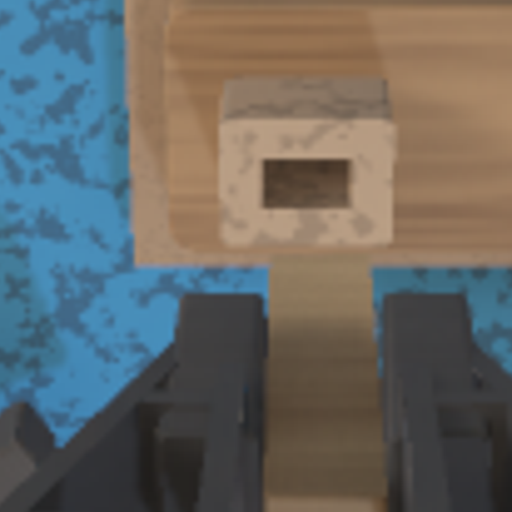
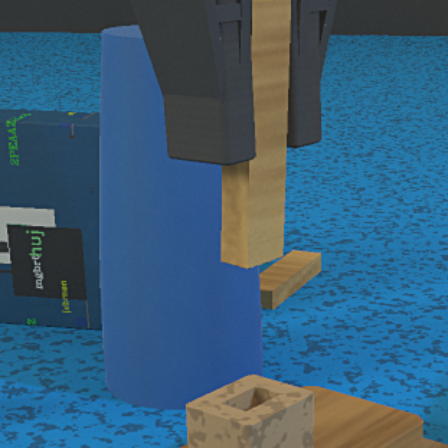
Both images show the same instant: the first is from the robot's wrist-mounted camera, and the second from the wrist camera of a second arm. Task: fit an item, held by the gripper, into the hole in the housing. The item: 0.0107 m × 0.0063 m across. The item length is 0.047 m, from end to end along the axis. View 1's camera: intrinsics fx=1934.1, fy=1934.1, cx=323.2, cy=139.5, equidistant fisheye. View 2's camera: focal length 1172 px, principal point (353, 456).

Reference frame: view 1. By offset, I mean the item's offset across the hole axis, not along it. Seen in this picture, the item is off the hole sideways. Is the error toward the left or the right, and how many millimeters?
Toward the right, 1.5 mm
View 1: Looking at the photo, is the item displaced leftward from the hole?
No
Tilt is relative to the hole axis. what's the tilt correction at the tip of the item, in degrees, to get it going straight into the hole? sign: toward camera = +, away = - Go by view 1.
-2.3°
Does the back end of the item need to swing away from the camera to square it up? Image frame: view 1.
No
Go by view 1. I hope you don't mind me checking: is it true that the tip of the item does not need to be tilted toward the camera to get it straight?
Yes
